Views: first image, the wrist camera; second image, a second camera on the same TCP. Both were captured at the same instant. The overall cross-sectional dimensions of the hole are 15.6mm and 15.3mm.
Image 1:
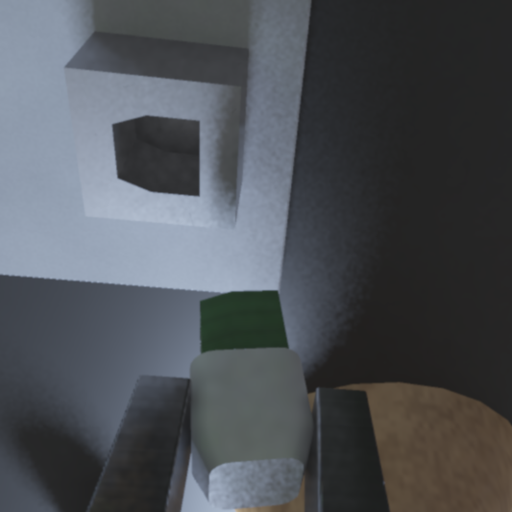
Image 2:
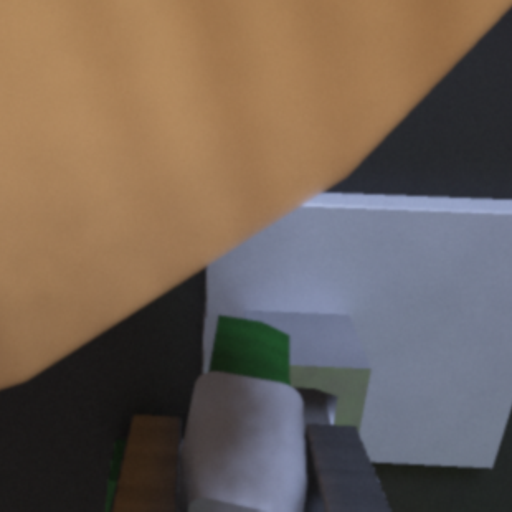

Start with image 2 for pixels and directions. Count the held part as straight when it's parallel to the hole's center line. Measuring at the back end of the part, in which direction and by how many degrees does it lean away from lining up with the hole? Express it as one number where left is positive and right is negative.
+9°
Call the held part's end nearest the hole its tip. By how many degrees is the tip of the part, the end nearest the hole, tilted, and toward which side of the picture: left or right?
9° to the right
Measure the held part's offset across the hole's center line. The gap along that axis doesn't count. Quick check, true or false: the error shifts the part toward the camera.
True
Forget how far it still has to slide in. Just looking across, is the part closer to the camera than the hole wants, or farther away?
closer
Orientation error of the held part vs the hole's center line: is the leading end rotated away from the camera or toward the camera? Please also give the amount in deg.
Away, 3 degrees
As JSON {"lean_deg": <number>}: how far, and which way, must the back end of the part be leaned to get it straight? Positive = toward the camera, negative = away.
{"lean_deg": -3}
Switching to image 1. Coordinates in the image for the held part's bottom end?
(237, 318)
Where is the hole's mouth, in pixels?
(157, 156)
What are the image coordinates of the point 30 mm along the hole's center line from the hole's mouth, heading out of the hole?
(117, 257)
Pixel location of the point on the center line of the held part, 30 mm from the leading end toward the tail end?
(251, 446)
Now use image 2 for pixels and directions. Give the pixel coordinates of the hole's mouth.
(304, 411)
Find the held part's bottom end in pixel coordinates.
(251, 348)
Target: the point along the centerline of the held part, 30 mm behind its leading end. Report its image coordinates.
(240, 489)
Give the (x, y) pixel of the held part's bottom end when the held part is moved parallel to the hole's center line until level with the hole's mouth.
(247, 314)
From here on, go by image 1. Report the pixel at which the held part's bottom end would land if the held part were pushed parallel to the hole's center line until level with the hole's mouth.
(242, 285)
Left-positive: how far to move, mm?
22 mm
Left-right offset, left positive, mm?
-22 mm
